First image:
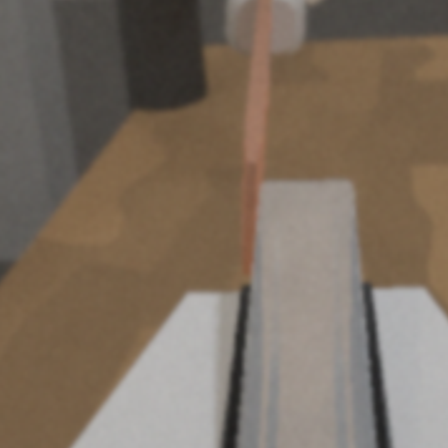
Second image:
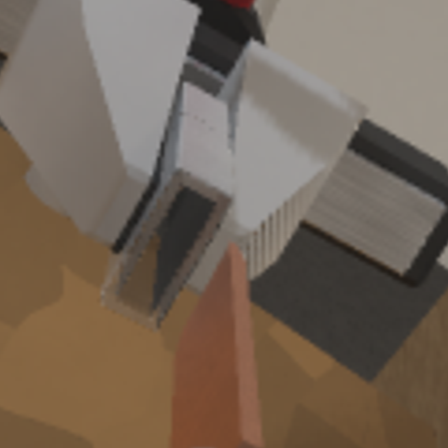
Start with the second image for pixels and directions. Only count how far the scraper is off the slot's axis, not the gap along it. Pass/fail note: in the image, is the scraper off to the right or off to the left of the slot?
Off to the right
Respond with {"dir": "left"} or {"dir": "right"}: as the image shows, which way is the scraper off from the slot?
{"dir": "right"}
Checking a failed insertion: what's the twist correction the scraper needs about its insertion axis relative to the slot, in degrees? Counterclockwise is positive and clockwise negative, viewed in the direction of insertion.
-3°
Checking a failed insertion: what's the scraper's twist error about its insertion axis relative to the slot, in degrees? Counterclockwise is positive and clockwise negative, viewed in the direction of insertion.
3°
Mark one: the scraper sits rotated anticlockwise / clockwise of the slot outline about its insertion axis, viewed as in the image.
anticlockwise
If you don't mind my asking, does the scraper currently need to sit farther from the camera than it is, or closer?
closer
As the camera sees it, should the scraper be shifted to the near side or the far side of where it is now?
the near side
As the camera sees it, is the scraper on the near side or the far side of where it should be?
the far side
